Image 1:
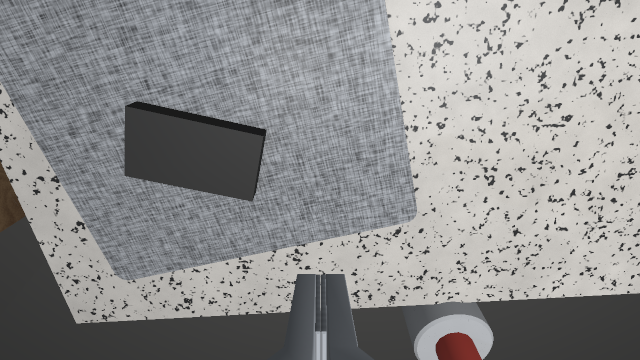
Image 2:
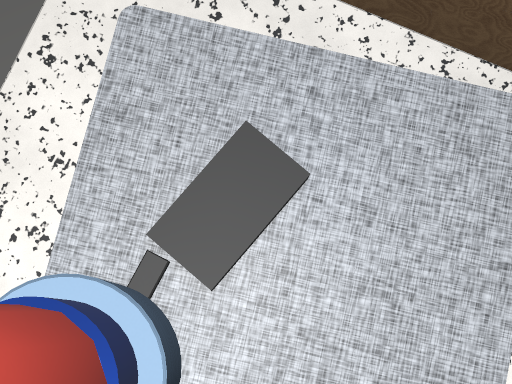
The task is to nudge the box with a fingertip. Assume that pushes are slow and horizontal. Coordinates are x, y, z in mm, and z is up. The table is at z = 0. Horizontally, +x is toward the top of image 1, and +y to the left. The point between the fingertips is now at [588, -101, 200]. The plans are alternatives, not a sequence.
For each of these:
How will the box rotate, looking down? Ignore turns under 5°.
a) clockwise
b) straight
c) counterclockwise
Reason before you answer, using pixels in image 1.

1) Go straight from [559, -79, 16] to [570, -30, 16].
Center of mass: [196, 152]
Path: [296, 176] to [241, 164]
The line of the push goes through the center of mass.
That leaves almost no lever to turn it.
Answer: b

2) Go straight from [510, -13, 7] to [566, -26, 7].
Center of mass: [196, 152]
Path: [232, 217] to [239, 165]
Looking along the push, its line passes 39 mm right of the center of mass.
Pushing on the right turns it counterclockwise.
Answer: c

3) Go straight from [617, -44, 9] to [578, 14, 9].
Center of mass: [196, 152]
Path: [254, 111] to [193, 154]
The line of the push goes through the center of mass.
The fingertip meets that side 43° from head-on, so it slides along it, and the force ends up left of the center of mass.
That turns it clockwise.
Answer: a

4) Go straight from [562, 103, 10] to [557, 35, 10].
Center of mass: [196, 152]
Path: [98, 170] to [173, 175]
Looking along the push, its line passes 24 mm right of the center of mass.
Pushing on the right turns it counterclockwise.
Answer: c

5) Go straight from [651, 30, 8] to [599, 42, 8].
Center of mass: [196, 152]
Path: [161, 69] to [158, 130]
Looking along the push, its line passes 35 mm right of the center of mass.
Pushing on the right turns it counterclockwise.
Answer: c

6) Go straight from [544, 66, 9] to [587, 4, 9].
Center of mass: [196, 152]
Path: [143, 187] to [203, 144]
Looking along the push, its line passes 2 mm left of the center of mass.
The fingertip meets that side 43° from head-on, so it slides along it, and the force ends up left of the center of mass.
That turns it clockwise.
Answer: a
